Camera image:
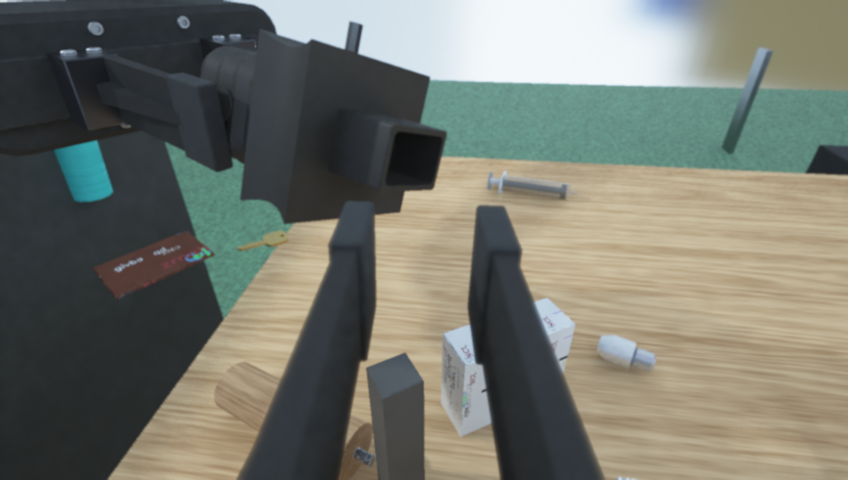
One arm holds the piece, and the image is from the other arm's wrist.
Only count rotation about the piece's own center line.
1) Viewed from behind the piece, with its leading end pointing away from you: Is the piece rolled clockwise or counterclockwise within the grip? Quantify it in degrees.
Counterclockwise, 18 deg
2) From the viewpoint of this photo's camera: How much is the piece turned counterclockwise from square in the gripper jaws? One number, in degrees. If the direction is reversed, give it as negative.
-18
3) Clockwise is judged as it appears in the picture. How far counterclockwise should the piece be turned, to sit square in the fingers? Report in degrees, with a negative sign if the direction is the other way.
+18
